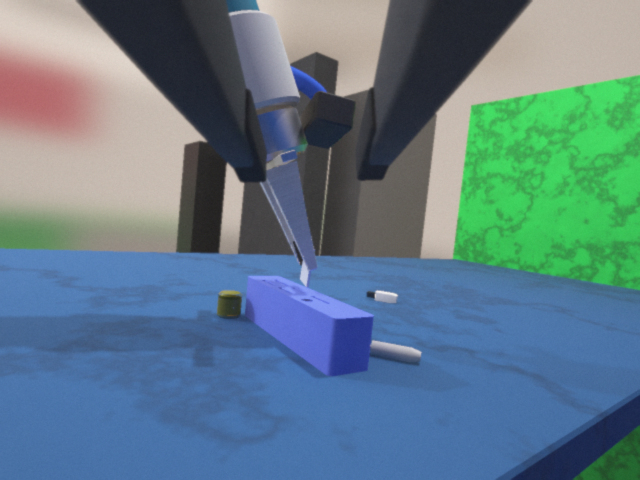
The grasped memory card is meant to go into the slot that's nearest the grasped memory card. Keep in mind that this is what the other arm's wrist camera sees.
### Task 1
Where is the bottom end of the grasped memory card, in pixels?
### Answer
(304, 283)

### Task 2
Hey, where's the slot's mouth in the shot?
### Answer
(299, 290)

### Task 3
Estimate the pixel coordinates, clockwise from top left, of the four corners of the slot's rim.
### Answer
(290, 287), (294, 287), (308, 293), (305, 293)

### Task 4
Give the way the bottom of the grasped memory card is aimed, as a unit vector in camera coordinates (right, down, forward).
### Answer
[-0.16, 0.98, 0.14]

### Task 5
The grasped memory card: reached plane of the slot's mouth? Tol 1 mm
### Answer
No

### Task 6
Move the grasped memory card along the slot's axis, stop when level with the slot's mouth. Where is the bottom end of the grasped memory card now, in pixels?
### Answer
(303, 290)

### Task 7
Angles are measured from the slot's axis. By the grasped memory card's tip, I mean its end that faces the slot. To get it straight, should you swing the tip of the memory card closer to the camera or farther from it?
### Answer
closer

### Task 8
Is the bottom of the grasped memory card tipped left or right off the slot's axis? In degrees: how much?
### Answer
Left, 3°

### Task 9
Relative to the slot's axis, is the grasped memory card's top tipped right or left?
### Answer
Right

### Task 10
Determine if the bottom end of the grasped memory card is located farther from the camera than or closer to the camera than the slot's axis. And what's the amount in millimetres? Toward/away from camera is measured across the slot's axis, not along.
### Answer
Can't tell exactly from this view: somewhere between 6.0 mm closer and 13.0 mm farther. I'd look again from closer, or from another side.

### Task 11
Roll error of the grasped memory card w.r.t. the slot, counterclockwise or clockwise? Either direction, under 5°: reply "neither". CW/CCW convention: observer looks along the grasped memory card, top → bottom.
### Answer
Clockwise

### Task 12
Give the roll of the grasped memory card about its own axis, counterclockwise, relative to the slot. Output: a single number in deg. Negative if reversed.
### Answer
-16
